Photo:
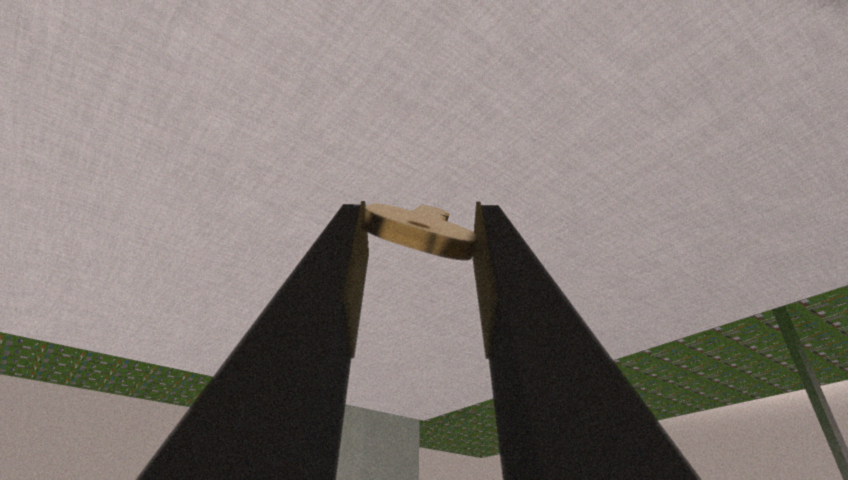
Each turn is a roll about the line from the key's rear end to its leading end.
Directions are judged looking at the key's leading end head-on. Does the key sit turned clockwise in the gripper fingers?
No

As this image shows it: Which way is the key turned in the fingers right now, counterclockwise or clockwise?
Clockwise

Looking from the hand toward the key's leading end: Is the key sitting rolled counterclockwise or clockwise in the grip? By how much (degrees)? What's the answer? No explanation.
Clockwise, 16°

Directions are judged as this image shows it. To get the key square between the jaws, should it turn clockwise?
No
